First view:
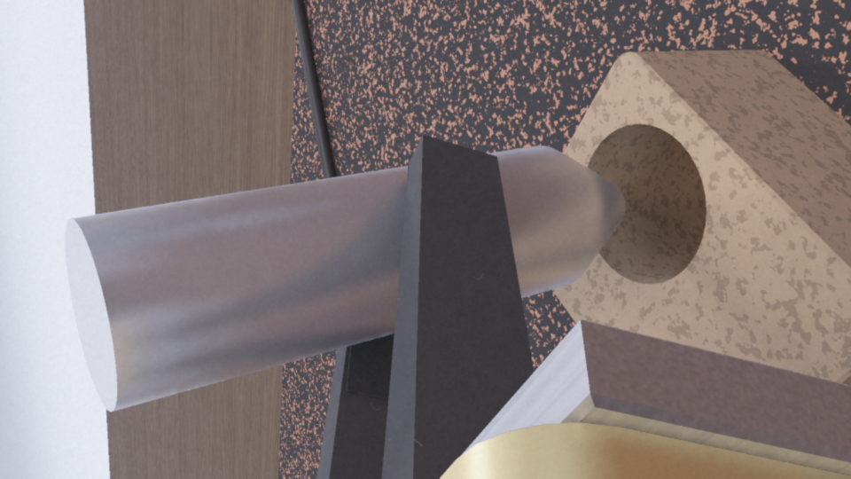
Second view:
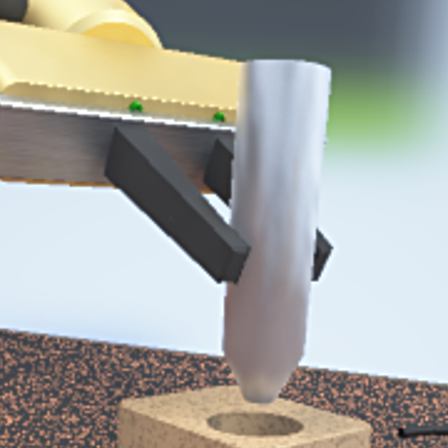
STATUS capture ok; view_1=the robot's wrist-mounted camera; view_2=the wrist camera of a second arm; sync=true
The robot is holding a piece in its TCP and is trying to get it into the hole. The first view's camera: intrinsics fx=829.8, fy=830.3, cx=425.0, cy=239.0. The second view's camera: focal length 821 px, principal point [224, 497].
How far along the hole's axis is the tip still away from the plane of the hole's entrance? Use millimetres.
7.9 mm
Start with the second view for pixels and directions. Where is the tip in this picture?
[258, 401]
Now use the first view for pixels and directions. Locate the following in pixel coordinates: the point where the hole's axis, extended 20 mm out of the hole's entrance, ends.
[566, 216]
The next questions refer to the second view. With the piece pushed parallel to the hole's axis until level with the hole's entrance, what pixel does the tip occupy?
[257, 424]
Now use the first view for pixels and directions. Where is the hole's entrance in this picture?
[639, 204]
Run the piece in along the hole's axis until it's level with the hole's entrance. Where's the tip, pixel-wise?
[635, 199]
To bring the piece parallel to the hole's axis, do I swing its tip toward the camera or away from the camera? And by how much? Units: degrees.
1° away
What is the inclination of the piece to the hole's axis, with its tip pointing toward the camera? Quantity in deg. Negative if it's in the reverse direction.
1
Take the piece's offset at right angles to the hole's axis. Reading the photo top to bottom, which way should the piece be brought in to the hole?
Toward the bottom
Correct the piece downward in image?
Yes
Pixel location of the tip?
[607, 203]
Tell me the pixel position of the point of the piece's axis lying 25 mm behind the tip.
[508, 225]
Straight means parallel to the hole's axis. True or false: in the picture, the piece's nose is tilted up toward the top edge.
True
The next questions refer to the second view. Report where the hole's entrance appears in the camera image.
[254, 423]
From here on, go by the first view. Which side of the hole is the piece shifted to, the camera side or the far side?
The far side, 0.8 mm.
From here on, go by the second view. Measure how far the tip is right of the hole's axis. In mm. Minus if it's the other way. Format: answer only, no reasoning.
0.9
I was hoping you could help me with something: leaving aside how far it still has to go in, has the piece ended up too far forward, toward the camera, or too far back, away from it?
forward
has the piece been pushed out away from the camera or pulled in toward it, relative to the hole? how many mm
pulled in toward the camera, 1.1 mm
